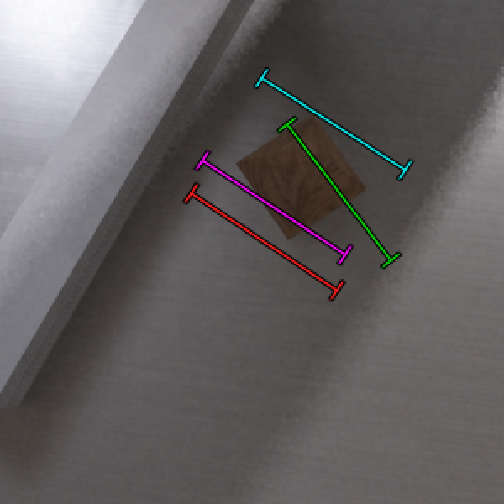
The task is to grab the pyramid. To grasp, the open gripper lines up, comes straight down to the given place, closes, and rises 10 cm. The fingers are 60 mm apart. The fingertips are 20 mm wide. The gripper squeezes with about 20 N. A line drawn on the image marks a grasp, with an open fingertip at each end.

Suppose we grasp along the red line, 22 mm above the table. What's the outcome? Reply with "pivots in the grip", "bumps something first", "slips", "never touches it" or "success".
never touches it
